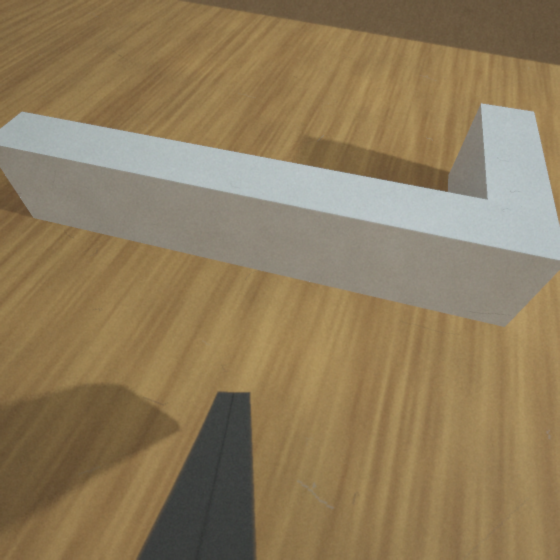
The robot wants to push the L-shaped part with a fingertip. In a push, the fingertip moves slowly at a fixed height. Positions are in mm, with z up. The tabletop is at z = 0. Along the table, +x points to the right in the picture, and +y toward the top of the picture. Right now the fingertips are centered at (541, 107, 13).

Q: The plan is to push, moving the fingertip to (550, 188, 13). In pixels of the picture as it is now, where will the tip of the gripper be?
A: (275, 182)

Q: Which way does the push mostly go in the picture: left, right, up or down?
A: up

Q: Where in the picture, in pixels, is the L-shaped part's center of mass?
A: (315, 209)

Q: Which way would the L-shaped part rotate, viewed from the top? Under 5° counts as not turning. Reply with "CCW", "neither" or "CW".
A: CW
